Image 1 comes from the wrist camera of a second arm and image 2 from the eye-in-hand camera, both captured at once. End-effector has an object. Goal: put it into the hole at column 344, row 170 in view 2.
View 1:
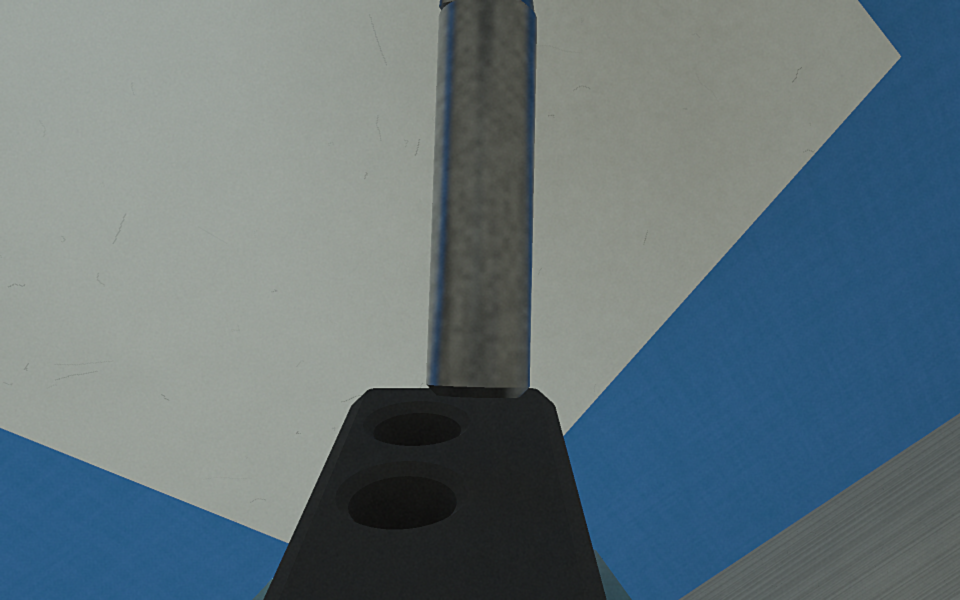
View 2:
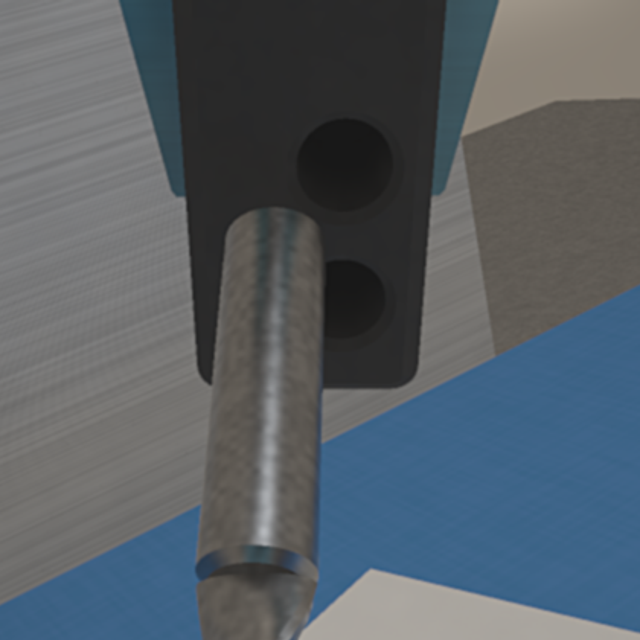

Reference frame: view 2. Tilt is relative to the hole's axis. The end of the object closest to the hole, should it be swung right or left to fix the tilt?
It should be swung left.

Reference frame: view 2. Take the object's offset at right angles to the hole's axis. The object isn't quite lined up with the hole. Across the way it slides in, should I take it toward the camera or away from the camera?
toward

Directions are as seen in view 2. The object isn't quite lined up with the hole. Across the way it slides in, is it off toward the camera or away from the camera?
away

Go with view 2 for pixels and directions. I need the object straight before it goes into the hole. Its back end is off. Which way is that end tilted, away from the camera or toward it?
Away from the camera.

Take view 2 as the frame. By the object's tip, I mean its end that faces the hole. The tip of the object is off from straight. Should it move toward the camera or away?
away

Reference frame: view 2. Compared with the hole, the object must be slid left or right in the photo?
Right
